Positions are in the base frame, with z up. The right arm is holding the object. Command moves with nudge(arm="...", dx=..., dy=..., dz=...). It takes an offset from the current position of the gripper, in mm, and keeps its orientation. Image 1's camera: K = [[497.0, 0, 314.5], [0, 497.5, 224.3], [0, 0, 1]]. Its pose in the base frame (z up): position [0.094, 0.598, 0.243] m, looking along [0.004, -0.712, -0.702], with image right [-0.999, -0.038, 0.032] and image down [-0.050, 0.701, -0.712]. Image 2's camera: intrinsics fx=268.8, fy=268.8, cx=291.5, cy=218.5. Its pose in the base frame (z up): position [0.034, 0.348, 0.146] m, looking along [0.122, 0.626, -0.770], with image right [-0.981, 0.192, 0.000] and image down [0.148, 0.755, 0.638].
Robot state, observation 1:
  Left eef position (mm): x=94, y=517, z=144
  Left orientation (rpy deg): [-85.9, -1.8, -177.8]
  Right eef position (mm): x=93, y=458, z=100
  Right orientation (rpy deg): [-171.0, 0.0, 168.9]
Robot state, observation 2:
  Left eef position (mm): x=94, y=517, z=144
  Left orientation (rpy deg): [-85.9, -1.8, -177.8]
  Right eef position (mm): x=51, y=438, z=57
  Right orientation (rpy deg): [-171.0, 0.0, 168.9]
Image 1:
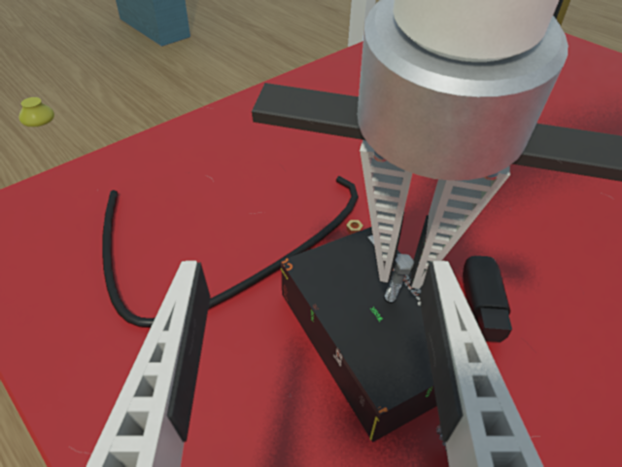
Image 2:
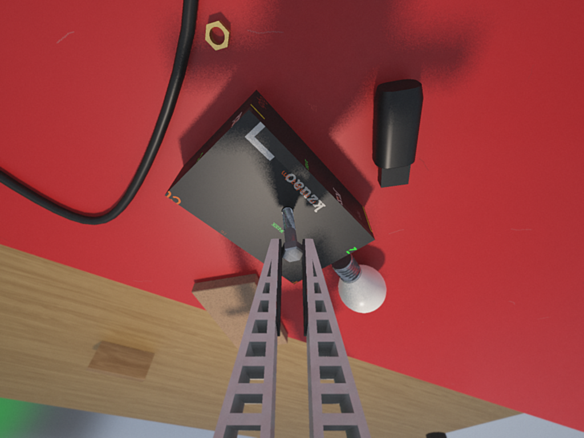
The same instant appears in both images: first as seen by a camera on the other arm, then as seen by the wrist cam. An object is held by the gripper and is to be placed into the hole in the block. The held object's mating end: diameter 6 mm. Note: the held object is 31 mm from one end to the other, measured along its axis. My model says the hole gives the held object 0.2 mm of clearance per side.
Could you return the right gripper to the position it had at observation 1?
nudge(arm="right", dx=42, dy=20, dz=43)

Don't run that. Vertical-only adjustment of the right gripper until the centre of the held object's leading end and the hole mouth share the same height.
nudge(arm="right", dx=0, dy=0, dz=0)

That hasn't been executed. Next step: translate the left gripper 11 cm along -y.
nudge(arm="left", dx=0, dy=-110, dz=0)
